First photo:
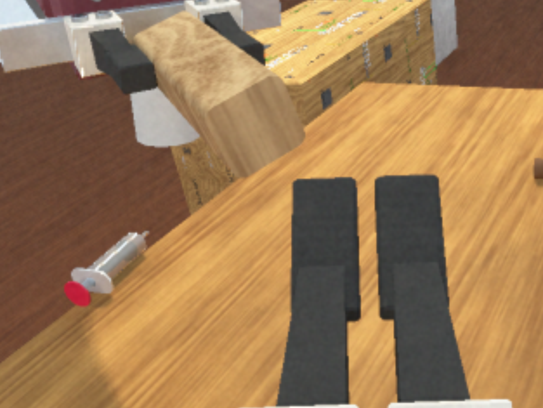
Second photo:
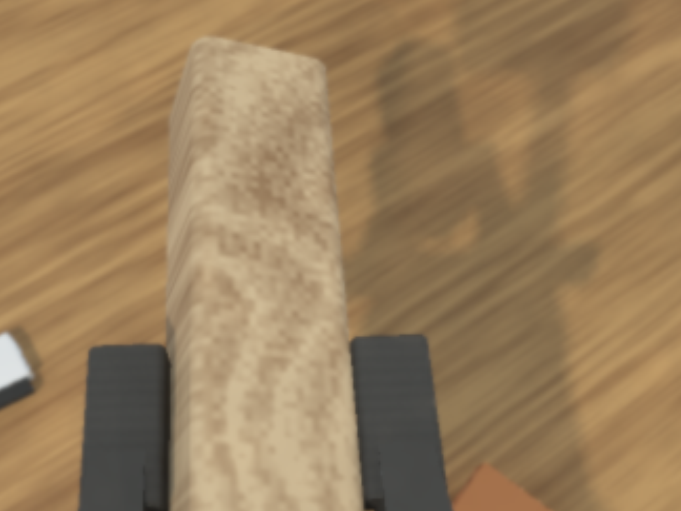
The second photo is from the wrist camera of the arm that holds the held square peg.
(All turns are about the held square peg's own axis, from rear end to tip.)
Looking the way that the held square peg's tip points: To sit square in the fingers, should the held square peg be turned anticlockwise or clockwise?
anticlockwise
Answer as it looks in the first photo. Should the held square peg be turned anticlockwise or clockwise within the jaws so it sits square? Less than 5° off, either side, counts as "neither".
clockwise
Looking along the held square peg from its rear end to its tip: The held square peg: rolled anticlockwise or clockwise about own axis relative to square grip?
clockwise
